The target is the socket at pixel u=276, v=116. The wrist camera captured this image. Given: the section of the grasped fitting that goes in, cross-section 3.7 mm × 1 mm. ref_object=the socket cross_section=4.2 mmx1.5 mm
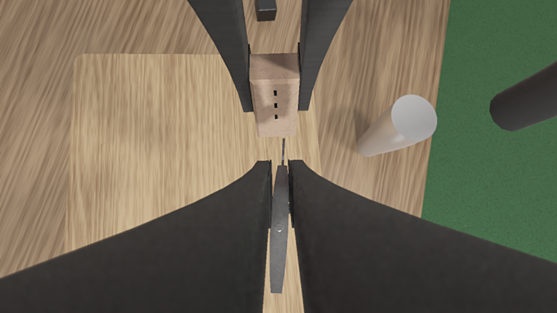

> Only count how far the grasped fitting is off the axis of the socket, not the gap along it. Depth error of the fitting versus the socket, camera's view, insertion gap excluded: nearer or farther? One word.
nearer
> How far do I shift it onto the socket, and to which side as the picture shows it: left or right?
3.3 mm to the left
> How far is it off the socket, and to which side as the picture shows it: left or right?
3.3 mm to the right
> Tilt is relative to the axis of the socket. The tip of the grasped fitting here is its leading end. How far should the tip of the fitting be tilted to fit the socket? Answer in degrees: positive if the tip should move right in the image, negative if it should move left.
-4.0°
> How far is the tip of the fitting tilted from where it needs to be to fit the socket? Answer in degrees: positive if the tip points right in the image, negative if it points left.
+4.0°
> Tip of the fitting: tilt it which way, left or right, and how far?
4.0° to the left
